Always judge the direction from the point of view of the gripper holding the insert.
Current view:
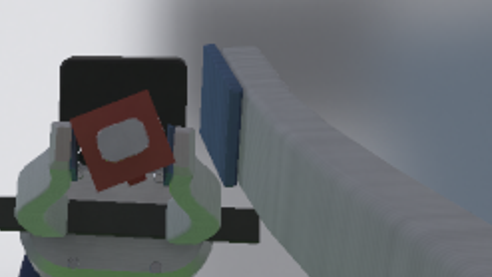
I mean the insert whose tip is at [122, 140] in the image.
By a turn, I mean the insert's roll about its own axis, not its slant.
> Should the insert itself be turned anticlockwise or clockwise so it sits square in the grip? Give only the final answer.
Anticlockwise
